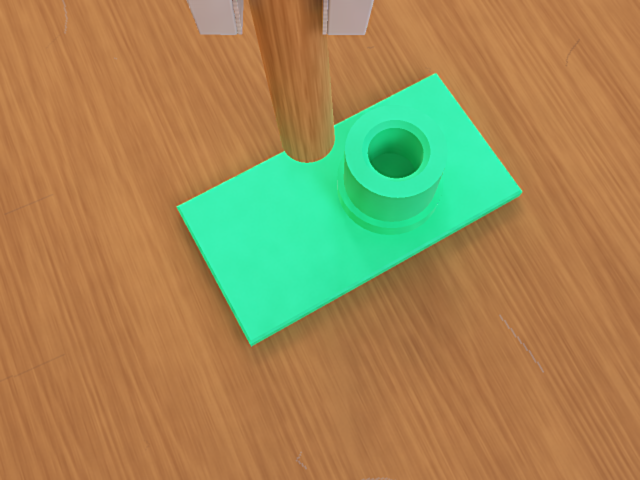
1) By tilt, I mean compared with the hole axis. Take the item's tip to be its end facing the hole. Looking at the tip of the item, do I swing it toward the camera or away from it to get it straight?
Away

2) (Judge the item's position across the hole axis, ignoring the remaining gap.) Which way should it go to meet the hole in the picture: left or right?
Right

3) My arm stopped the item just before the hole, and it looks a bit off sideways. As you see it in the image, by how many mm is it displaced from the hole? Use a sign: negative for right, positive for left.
+24.8 mm

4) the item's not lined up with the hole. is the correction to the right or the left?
to the right

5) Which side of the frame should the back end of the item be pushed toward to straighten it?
Right

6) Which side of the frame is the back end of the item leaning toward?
Left

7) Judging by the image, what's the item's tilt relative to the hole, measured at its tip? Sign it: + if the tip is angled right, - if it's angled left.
3°
